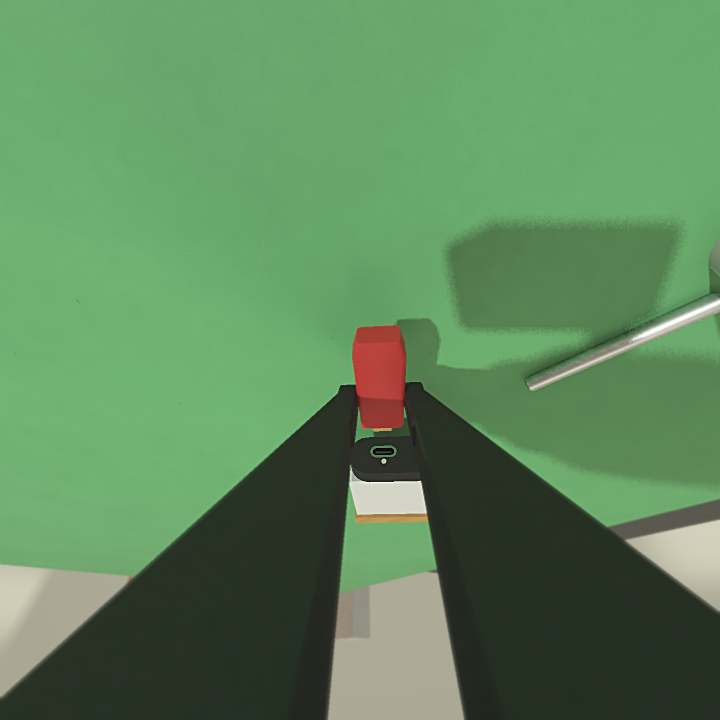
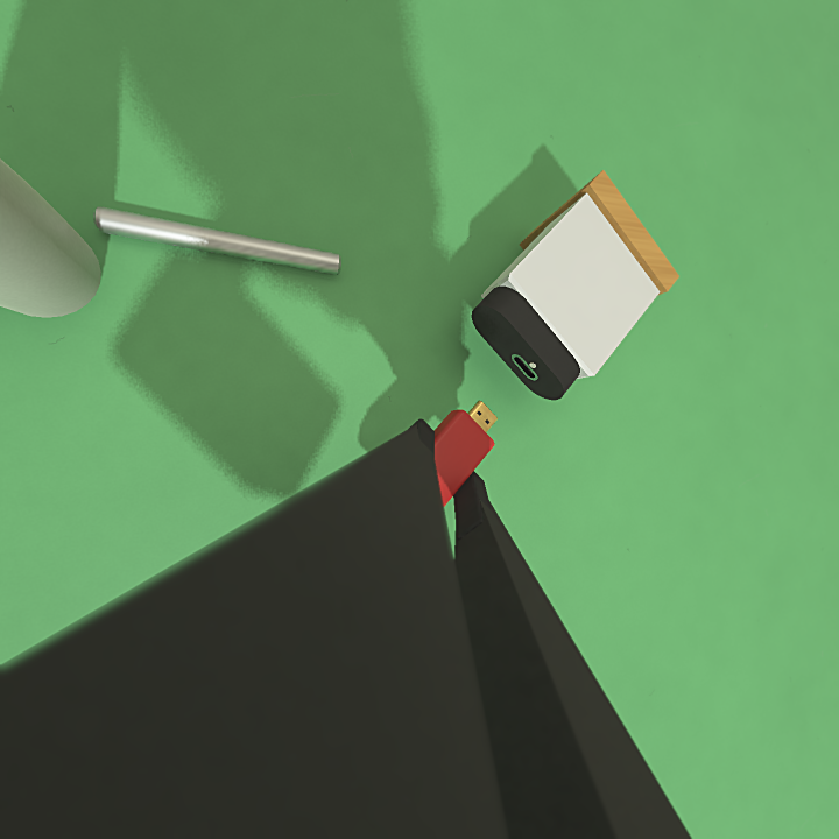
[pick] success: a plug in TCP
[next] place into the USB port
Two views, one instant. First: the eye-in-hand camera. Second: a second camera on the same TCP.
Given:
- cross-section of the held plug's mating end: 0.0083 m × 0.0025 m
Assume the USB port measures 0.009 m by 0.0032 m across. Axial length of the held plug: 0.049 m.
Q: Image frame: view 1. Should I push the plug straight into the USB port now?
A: Yes. It's lined up and straight, so guide it straight in.
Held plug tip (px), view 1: (382, 428)
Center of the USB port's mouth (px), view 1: (383, 451)
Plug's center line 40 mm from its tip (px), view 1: (379, 356)
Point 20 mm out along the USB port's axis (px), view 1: (382, 426)
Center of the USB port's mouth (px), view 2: (524, 367)
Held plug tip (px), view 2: (488, 409)
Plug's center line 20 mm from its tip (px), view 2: (445, 459)
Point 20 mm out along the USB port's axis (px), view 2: (485, 413)
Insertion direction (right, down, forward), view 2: [0.65, -0.72, 0.24]
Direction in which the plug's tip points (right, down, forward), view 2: [0.65, -0.72, 0.24]
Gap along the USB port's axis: 18.4 mm
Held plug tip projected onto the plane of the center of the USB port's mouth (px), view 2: (524, 367)
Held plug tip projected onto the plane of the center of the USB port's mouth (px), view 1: (383, 451)
